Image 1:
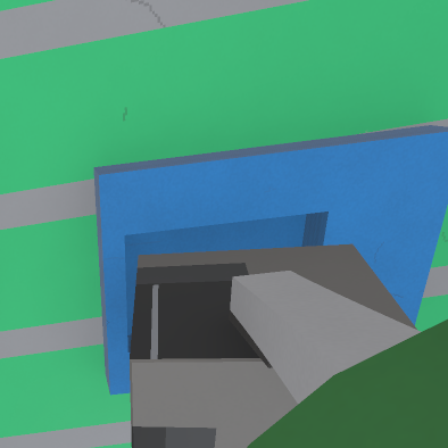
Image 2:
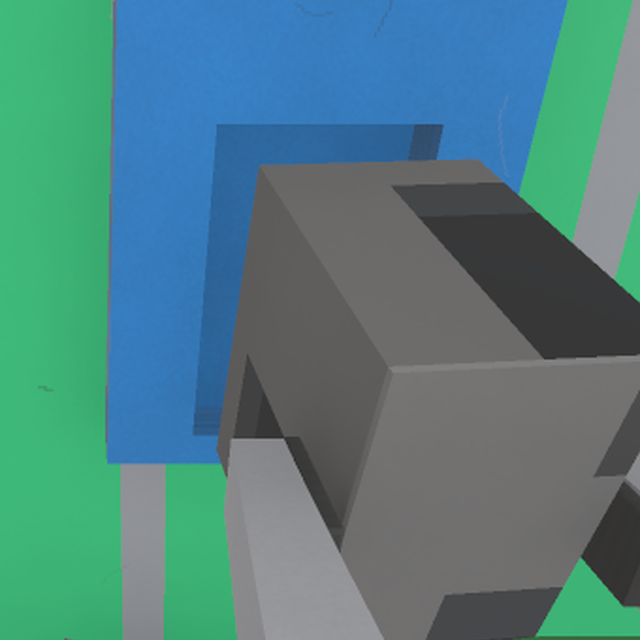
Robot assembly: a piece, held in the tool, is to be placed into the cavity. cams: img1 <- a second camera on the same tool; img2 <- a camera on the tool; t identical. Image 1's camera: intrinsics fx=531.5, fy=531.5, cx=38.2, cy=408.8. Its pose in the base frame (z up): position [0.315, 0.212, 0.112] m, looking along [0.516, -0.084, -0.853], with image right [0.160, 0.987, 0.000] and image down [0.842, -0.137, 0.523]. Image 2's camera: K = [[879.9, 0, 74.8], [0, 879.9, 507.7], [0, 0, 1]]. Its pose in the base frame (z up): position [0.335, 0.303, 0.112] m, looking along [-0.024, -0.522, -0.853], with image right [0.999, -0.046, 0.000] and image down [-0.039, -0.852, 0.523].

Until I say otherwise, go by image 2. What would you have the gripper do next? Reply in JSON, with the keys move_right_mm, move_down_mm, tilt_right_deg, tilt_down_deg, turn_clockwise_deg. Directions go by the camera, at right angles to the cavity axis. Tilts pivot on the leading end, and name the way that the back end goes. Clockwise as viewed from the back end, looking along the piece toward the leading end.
{"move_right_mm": -1.2, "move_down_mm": 0.0, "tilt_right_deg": -5, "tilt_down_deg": -11, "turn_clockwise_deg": 0}
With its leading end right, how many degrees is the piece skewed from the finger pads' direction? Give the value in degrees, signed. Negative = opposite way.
-5
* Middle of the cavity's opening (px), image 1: [221, 286]
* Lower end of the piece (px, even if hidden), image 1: [234, 306]
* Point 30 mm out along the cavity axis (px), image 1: [258, 328]
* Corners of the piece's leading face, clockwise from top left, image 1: [140, 255], [349, 245], [324, 354], [141, 356]
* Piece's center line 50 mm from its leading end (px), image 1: [262, 427]
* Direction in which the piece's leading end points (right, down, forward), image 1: [0.18, -0.61, 0.77]
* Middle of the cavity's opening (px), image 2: [306, 294]
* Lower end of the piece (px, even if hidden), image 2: [331, 319]
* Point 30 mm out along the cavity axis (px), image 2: [354, 362]
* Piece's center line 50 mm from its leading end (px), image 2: [464, 542]
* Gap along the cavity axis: 12.4 mm
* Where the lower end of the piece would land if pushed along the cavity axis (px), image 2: [313, 294]
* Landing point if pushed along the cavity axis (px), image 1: [221, 290]
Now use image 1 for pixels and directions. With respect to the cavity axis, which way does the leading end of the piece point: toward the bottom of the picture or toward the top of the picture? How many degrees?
Up, 7°
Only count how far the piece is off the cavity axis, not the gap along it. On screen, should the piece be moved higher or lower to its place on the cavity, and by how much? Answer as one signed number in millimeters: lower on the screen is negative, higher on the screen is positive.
+1.2 mm
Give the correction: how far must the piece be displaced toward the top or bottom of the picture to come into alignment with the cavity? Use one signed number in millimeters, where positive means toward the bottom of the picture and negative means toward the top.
-1.2 mm
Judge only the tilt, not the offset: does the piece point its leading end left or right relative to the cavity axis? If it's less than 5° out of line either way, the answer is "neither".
Right
